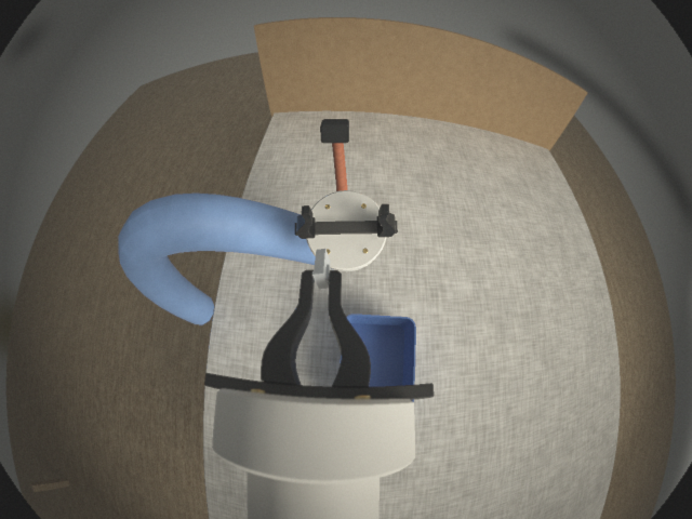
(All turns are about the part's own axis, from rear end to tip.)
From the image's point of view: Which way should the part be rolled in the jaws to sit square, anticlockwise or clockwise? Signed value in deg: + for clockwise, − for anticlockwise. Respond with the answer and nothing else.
12

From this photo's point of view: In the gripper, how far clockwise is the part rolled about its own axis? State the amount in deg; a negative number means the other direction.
-12

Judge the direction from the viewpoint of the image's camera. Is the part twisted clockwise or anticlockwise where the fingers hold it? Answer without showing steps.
Anticlockwise

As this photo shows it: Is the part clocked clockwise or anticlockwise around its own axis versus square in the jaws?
Anticlockwise
